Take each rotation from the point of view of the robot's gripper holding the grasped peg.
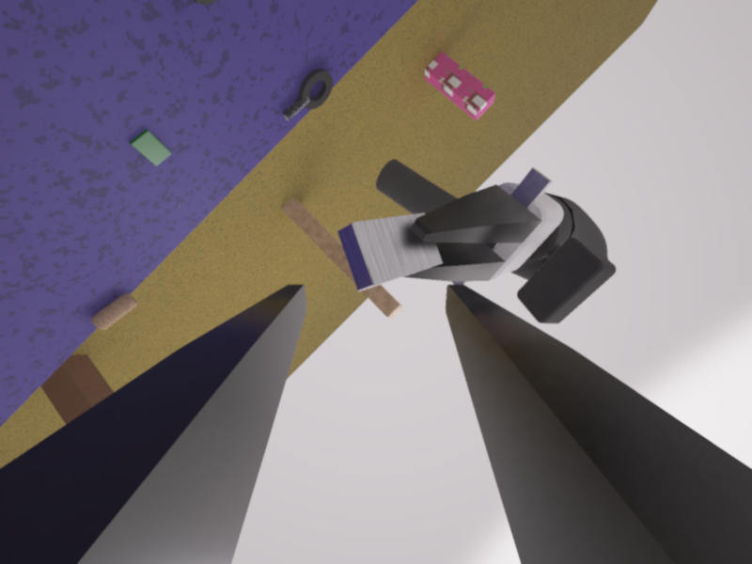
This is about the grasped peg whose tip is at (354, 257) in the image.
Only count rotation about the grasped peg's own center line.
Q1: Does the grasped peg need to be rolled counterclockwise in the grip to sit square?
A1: no
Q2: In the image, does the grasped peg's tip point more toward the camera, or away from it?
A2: toward
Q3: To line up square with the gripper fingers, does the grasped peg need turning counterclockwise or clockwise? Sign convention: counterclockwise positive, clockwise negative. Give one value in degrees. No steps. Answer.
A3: -30
